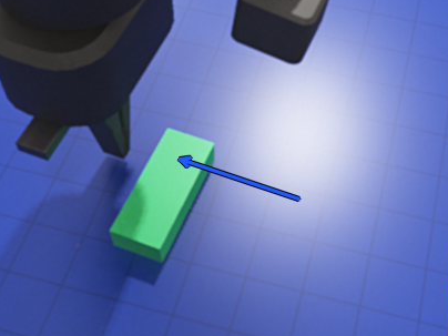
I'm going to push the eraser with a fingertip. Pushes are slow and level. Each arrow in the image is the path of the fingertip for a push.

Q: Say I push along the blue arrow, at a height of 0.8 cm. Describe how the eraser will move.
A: It slides, and turns counterclockwise by about 25° (seen from above).
